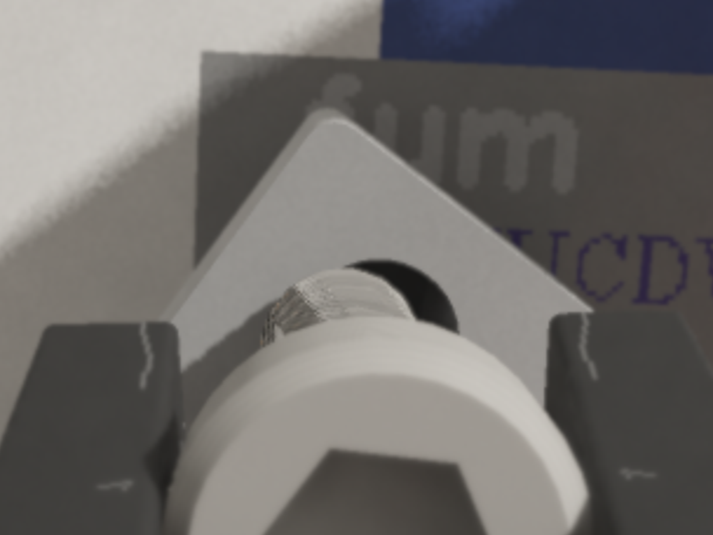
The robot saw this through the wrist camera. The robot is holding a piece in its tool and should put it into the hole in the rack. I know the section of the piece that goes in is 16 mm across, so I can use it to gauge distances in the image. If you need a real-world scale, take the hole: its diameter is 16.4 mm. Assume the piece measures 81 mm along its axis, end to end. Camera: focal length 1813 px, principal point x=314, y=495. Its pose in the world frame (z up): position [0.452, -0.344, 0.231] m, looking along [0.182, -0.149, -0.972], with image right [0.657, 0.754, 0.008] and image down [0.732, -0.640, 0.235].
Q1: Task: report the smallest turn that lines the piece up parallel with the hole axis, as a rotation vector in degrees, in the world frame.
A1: [0, 0, 0]
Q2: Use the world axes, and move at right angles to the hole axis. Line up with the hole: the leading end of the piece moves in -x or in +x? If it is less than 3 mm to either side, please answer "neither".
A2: neither
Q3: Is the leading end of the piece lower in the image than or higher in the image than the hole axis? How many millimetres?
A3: lower, 0.3 mm
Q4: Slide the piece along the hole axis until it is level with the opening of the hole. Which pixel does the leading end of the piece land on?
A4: x=340, y=343
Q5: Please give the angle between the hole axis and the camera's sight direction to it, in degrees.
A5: 9°
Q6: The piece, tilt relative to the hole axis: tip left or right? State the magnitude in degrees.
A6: 0°
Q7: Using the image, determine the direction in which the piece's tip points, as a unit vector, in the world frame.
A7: [0.00, -0.01, -1.00]
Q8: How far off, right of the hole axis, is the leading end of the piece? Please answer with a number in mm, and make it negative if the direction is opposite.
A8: -3.8
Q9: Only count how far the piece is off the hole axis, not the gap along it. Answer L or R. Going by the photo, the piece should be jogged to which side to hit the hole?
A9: R
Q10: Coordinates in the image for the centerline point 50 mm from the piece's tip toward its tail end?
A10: x=359, y=450
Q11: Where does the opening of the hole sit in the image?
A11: x=378, y=340
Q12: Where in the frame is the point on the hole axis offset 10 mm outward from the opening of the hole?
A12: x=382, y=356
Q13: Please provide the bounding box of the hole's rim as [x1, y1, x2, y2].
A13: [296, 258, 459, 420]
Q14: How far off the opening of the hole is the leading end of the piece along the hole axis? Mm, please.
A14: Unclear from nearly end-on: probably 0 to 6 mm. A look from the side would help.
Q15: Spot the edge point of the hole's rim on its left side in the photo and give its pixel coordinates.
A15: x=296, y=340
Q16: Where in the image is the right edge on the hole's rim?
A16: x=459, y=340
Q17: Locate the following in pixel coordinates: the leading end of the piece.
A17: x=340, y=345
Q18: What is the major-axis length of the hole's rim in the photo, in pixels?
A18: 163 px
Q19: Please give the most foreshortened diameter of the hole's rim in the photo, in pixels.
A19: 160 px
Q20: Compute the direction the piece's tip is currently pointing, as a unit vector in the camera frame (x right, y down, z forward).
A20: [-0.01, -0.23, 0.97]
